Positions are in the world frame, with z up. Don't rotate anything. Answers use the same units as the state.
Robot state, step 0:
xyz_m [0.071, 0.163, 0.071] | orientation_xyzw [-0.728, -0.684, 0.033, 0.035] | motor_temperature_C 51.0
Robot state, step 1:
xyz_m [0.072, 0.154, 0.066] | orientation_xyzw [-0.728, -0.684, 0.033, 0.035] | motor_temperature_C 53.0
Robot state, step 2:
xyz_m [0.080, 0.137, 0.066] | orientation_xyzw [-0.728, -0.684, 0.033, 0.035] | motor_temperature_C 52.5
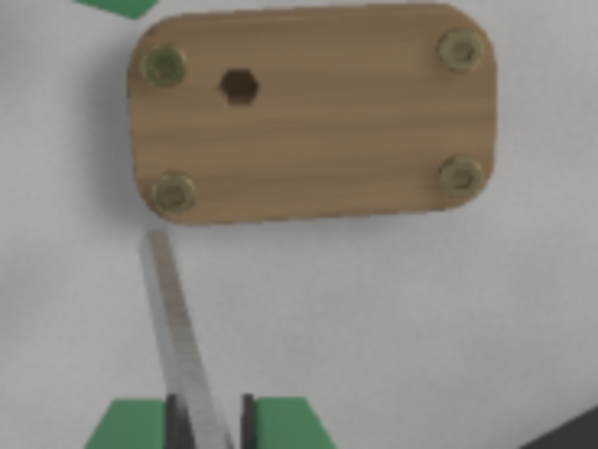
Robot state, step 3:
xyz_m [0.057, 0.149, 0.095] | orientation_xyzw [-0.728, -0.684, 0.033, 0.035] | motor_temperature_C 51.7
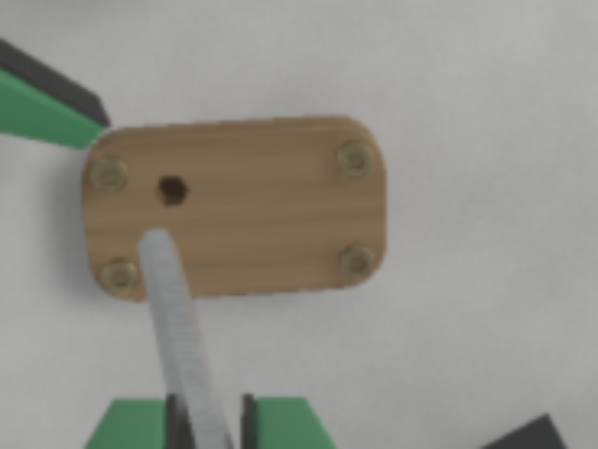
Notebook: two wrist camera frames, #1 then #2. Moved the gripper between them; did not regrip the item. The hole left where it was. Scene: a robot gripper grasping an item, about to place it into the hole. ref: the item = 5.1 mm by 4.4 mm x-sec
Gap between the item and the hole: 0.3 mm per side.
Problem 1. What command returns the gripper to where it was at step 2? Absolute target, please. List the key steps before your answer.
Now at [0.057, 0.149, 0.095]
Move by [0.023, -0.012, -0.029]
x: 0.057 + 0.023 = 0.080
y: 0.149 - 0.012 = 0.137
z: 0.095 - 0.029 = 0.066
So: [0.080, 0.137, 0.066]
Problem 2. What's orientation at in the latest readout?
[-0.728, -0.684, 0.033, 0.035]
